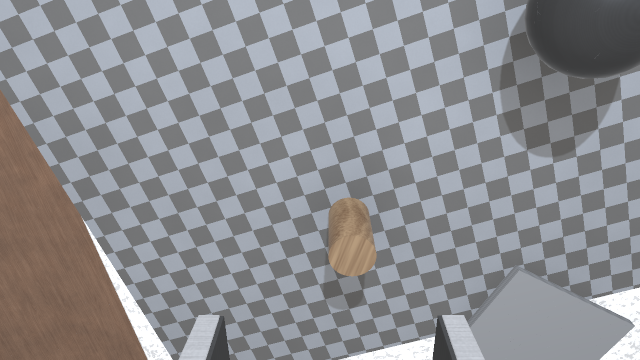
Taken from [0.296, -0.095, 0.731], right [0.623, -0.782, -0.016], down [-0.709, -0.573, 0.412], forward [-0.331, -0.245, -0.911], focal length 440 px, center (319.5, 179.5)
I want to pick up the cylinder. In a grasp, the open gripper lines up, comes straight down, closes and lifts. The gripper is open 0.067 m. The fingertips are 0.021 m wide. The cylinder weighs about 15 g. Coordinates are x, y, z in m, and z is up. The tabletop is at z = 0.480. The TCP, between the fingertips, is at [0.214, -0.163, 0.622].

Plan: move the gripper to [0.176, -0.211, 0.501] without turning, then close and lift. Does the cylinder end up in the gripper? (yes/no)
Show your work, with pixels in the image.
Open fingertips: [297, 270] and [403, 270]
Their height above the table: 0.021 m
Way in: clear.
Between the pads: nothing. They close 0.004 m to the side of it.
Answer: no

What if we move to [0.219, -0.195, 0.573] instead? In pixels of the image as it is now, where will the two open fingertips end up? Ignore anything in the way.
[318, 285] and [470, 284]

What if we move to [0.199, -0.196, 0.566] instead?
[292, 302] and [435, 302]
